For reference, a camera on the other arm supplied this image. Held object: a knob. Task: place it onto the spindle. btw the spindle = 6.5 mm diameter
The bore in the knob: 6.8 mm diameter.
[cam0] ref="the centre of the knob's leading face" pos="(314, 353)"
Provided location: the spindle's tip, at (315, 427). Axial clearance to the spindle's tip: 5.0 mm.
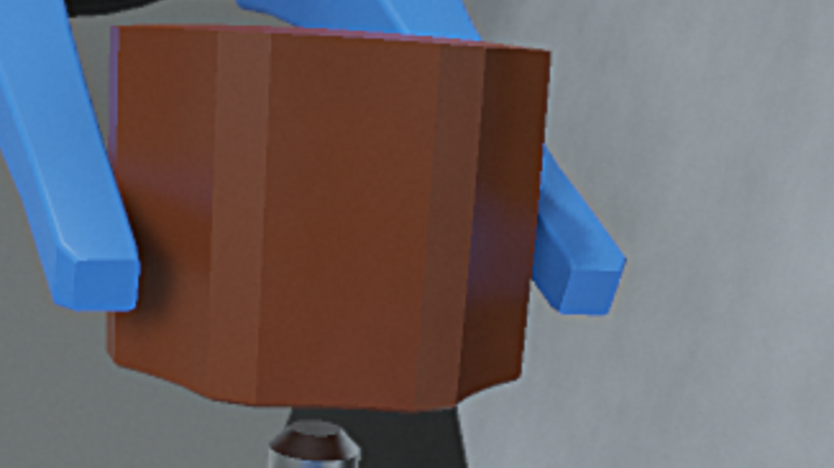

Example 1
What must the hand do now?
Move the knob 1 mm toward the camera. Then slide it straight on.
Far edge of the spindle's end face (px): (315, 420)
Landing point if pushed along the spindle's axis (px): (309, 422)
